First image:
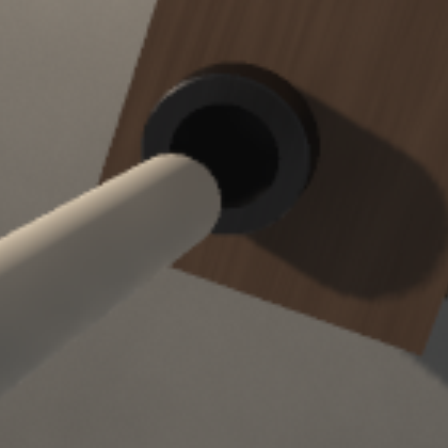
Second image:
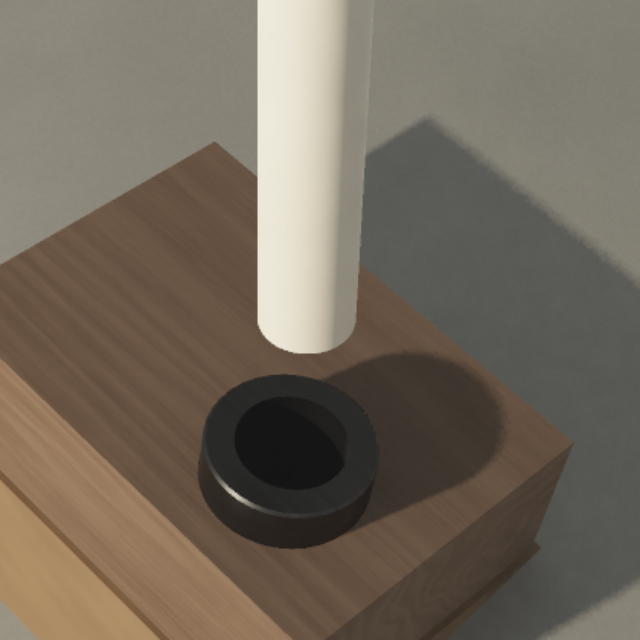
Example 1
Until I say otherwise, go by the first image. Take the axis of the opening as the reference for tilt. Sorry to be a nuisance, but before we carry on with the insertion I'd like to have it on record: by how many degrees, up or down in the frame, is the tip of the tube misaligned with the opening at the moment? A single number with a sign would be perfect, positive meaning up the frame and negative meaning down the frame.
-7°
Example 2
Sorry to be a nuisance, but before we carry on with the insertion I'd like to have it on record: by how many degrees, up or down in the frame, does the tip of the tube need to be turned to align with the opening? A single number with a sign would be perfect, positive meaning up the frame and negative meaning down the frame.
+7°
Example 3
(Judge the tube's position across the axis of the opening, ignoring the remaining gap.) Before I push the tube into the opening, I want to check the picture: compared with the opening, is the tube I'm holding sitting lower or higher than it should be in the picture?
higher
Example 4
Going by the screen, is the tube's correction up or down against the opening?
The correction is down on the screen.
